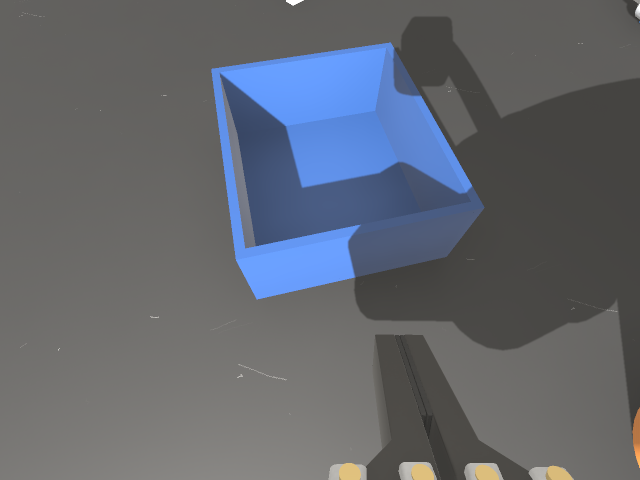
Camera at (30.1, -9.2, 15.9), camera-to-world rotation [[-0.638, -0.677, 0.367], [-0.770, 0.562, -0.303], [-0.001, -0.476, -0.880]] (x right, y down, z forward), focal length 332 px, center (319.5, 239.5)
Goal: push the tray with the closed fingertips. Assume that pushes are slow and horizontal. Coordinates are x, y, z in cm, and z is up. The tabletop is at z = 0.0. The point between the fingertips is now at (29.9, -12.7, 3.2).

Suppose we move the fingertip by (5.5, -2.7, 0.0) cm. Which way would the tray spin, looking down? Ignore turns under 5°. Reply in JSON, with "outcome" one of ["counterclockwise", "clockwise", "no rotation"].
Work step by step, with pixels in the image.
The push goes from (397, 353) to (349, 216).
In the image, it goes mostly up.
The center of mass is at (328, 169). Projected to the push's height, it's at (328, 149).
The push's line passes through the center of mass.
Pushing up, through the center of mass, slides it with almost no turn.
Answer: {"outcome": "no rotation"}
